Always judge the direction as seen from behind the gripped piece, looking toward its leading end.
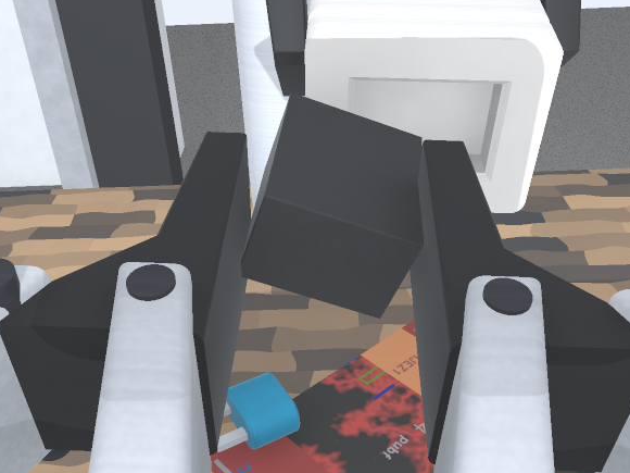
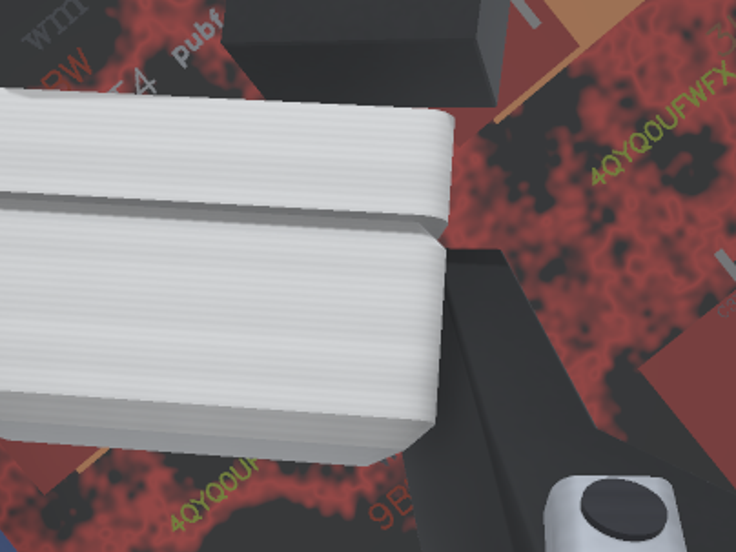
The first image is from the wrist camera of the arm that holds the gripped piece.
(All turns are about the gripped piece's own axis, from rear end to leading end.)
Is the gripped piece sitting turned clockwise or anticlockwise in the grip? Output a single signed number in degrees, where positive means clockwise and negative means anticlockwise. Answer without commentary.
17.2
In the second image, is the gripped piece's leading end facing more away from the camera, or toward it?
toward
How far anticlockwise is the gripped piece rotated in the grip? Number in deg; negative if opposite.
-17.2
